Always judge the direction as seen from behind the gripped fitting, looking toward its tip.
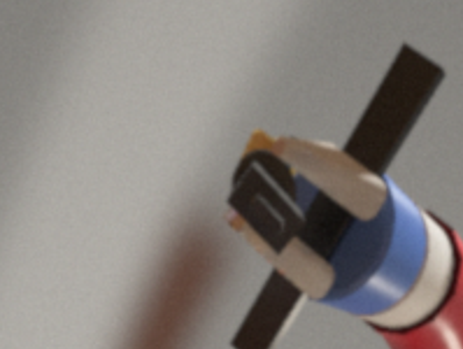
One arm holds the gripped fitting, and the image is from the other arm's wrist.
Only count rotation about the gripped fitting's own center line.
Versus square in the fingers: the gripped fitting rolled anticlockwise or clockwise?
Anticlockwise
